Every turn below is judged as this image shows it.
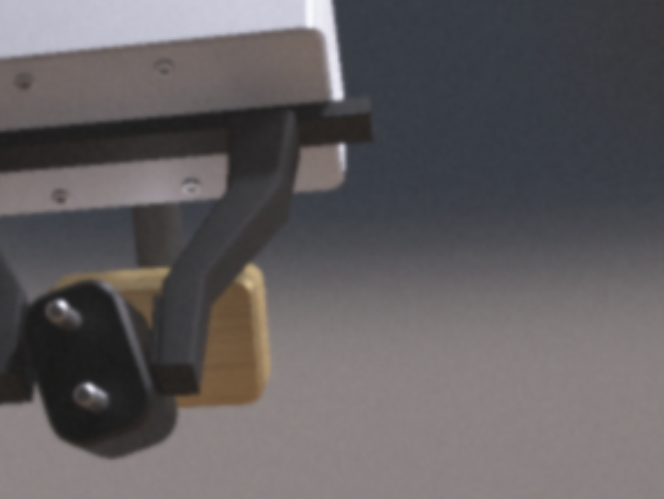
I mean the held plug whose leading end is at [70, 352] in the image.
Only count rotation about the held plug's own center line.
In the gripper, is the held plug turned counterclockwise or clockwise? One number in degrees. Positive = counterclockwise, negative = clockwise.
17
